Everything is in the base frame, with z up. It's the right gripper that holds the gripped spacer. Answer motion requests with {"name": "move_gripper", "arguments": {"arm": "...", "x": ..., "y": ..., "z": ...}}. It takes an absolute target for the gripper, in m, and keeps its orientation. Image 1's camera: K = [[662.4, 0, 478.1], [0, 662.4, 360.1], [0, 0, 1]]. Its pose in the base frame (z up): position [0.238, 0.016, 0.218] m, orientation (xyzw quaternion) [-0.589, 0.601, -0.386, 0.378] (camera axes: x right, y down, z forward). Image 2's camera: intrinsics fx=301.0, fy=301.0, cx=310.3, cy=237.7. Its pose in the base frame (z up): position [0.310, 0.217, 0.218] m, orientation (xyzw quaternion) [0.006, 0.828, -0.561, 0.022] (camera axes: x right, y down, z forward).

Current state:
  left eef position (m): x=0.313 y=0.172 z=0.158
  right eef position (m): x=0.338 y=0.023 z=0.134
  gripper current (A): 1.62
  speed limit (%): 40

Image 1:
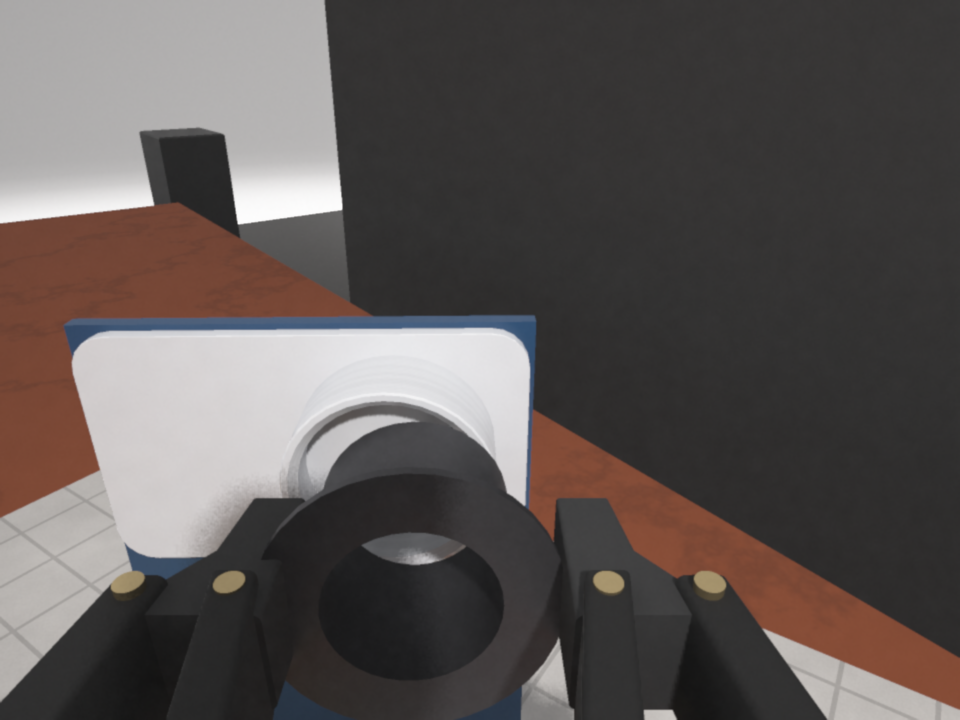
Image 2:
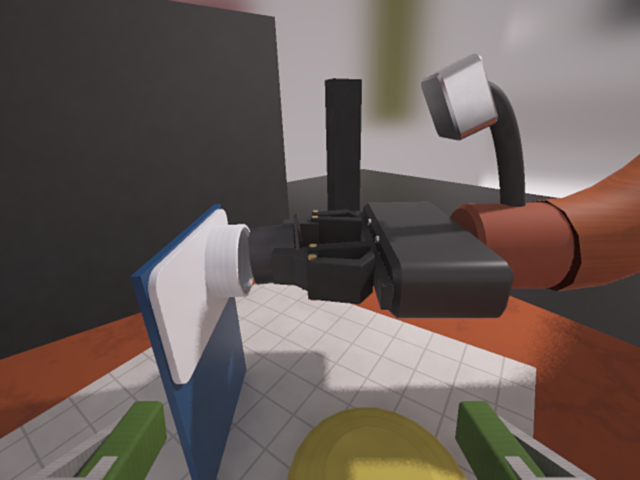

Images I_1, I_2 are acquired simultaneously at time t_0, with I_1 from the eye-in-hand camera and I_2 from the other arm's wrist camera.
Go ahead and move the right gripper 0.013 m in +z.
{"name": "move_gripper", "arguments": {"arm": "right", "x": 0.338, "y": 0.023, "z": 0.147}}
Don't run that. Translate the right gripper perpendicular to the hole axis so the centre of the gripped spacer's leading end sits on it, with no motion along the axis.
{"name": "move_gripper", "arguments": {"arm": "right", "x": 0.338, "y": 0.029, "z": 0.134}}
